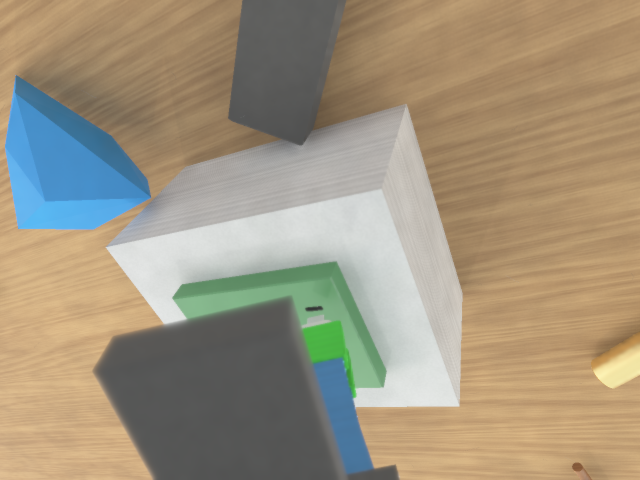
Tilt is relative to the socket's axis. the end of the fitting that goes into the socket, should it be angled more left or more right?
right
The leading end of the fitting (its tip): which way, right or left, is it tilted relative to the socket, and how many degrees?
Left, 13°
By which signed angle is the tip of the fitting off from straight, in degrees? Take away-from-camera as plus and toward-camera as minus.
+18°
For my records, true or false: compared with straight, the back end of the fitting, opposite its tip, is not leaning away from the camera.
True
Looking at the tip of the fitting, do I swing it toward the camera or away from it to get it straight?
Toward
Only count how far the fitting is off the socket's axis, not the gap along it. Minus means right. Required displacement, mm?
1.6 mm
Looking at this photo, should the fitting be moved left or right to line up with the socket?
It should be moved left.
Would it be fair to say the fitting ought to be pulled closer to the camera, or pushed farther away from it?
pushed
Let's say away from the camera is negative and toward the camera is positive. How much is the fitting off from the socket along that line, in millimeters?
+1.1 mm
